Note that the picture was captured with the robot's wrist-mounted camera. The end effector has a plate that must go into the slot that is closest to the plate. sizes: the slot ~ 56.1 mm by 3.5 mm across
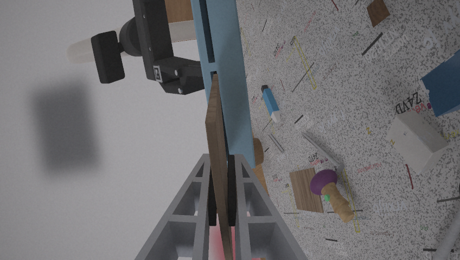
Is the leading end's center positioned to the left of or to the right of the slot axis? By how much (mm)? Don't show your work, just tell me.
right, 0.3 mm
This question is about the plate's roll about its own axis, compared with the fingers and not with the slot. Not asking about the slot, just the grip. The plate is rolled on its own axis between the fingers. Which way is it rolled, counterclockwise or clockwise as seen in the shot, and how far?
Counterclockwise, 6°
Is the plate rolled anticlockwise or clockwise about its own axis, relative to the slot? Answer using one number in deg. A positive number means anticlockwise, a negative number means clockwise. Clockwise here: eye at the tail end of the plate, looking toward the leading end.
-3
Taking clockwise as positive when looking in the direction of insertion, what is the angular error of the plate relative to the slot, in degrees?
3°
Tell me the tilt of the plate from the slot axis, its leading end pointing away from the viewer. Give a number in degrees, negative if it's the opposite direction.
+3
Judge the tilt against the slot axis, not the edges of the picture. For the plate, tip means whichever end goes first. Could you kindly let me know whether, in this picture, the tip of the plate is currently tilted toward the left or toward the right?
The tip is tilted toward the left.
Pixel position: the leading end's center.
(220, 124)
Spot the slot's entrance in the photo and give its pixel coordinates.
(220, 119)
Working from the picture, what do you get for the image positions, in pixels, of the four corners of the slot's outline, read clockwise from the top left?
(210, 71), (216, 70), (230, 160), (224, 161)
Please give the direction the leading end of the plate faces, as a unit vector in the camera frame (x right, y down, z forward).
[-0.04, -0.36, 0.93]
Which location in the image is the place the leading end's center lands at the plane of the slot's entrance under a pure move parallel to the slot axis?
(221, 118)
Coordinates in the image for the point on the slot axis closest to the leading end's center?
(220, 124)
